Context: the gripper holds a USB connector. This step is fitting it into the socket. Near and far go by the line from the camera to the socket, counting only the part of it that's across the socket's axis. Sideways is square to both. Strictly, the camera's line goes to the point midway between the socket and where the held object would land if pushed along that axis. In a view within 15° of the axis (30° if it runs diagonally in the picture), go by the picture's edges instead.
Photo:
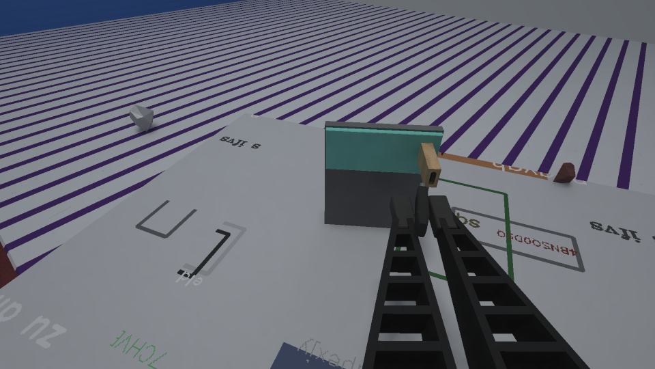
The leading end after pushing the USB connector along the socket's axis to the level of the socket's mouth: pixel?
[418, 177]

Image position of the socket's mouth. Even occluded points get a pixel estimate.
[432, 178]

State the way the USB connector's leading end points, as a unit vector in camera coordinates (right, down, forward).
[0.26, -0.40, 0.88]

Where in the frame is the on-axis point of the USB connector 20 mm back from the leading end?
[421, 207]

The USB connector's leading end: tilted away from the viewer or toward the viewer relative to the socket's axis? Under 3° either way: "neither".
away

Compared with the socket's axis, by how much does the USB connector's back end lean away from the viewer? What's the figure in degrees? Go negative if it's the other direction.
-17

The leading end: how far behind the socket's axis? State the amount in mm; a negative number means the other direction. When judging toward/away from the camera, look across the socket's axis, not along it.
-2.9

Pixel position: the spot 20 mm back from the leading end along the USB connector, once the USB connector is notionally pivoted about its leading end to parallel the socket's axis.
[427, 216]

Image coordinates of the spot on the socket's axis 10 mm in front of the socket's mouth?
[435, 189]

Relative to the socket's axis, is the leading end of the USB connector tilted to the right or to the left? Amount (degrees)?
right, 4°

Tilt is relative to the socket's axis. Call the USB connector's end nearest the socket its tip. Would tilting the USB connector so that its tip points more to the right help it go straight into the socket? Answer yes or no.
no

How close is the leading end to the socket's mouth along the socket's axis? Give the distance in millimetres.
10.6 mm

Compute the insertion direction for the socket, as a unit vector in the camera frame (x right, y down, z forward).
[0.08, -0.62, 0.78]

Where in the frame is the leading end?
[421, 189]

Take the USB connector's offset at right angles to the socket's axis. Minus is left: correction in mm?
7.1 mm

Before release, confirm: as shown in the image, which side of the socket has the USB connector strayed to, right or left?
Left

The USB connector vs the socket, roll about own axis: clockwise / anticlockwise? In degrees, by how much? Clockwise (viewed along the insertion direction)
0°
